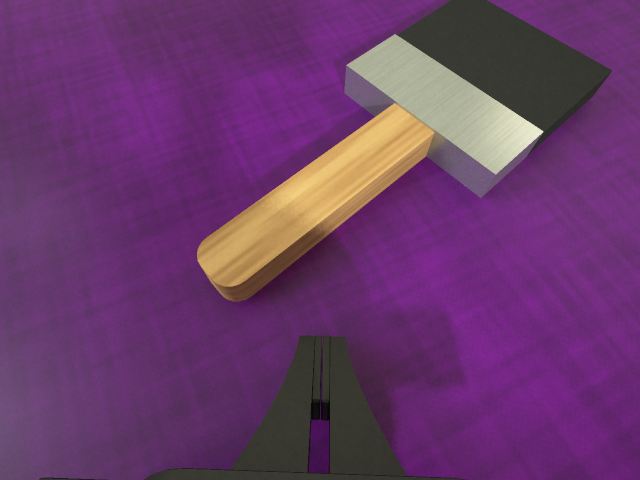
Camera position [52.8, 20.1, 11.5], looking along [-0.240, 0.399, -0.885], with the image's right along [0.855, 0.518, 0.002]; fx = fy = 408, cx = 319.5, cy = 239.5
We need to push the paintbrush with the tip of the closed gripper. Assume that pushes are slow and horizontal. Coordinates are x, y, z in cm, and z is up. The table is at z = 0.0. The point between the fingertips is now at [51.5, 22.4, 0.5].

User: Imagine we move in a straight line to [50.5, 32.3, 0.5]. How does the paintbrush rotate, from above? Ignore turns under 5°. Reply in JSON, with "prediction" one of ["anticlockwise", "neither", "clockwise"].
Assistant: {"prediction": "neither"}
